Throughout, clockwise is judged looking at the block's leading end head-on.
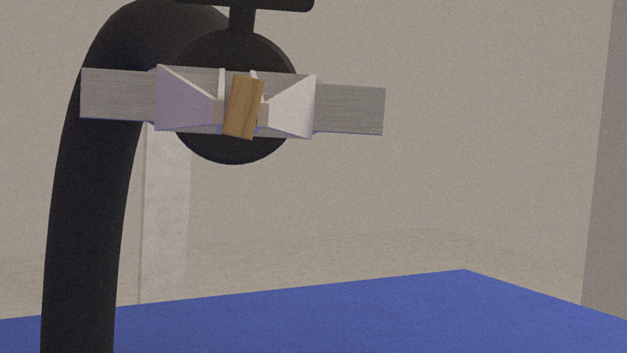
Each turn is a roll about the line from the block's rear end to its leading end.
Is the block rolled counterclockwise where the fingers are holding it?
No
